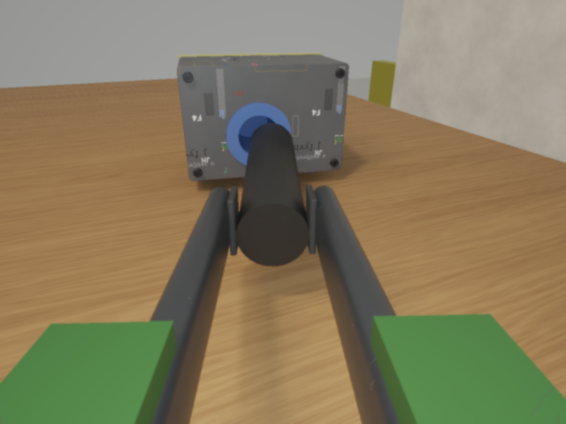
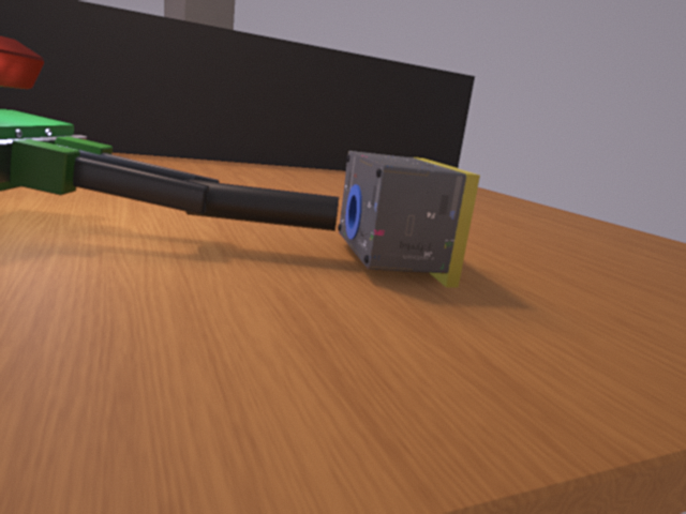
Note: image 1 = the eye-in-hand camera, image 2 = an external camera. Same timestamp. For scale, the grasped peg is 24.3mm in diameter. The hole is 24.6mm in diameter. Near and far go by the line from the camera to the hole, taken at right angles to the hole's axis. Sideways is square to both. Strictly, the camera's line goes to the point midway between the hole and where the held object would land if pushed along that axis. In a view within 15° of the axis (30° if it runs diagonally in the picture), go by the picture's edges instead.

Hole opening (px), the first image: (259, 136)
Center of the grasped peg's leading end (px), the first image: (271, 144)
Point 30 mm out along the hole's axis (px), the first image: (268, 152)
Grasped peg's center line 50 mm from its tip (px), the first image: (271, 177)
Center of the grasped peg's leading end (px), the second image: (337, 214)
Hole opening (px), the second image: (352, 212)
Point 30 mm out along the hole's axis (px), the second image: (310, 208)
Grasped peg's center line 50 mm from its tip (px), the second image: (264, 205)
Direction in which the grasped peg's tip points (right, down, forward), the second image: [0.99, 0.11, 0.06]
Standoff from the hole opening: 12.0 mm
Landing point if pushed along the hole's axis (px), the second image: (353, 215)
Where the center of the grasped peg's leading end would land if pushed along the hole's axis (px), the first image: (267, 138)

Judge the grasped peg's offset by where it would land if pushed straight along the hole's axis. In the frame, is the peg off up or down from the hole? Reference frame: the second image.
down

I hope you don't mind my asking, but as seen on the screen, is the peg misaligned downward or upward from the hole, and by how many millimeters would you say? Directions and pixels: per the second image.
Downward, 2.3 mm

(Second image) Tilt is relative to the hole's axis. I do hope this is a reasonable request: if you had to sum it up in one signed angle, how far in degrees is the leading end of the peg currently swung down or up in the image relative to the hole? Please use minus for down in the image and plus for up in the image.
-2°

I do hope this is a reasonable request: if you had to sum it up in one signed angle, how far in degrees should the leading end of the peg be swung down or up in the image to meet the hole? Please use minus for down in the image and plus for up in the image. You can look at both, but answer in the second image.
+2°

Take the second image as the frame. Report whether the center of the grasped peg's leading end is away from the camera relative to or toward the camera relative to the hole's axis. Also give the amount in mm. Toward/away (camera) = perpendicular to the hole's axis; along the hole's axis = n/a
Toward, 4.6 mm

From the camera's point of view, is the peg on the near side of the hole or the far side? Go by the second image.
The near side.

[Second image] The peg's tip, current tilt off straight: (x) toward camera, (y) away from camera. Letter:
x

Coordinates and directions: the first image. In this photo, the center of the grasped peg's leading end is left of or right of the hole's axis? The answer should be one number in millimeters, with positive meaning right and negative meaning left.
3.7

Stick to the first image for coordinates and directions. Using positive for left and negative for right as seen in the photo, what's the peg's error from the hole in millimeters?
-3.7 mm
